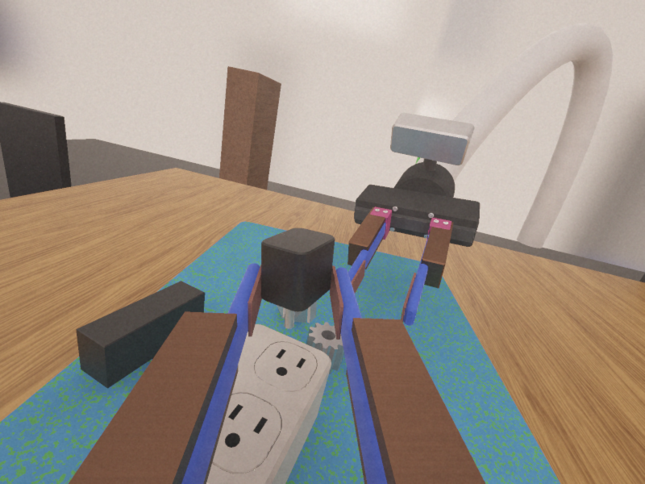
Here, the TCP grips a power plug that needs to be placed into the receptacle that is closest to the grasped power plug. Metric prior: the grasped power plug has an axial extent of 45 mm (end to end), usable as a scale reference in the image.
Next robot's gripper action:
Swing the power plug's upper end 7° right and 3° towards the camera, pivoting on its tip. Twist it 8° counterclockwise, as seen from its upper end. Then slide it straight in.

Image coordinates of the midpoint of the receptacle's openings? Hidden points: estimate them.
x=286, y=364

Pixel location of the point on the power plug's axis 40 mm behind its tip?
x=299, y=247

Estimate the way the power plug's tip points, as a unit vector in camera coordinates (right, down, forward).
[-0.07, 0.94, 0.33]

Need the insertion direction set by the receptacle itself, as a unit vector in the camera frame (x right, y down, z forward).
[-0.20, 0.91, 0.37]

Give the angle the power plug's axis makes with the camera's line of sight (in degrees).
56°

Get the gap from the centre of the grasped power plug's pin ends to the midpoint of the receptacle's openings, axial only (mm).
28.7 mm

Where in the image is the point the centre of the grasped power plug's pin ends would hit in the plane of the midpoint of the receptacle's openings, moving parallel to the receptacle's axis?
x=286, y=363
